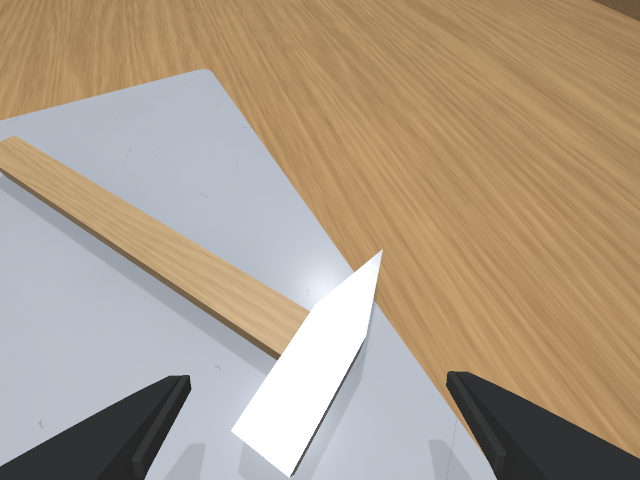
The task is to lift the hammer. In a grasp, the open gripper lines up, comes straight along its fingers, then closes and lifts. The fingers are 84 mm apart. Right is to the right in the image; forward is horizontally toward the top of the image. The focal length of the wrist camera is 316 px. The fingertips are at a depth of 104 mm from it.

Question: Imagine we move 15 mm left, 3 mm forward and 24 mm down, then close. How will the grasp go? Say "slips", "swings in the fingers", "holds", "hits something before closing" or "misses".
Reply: holds
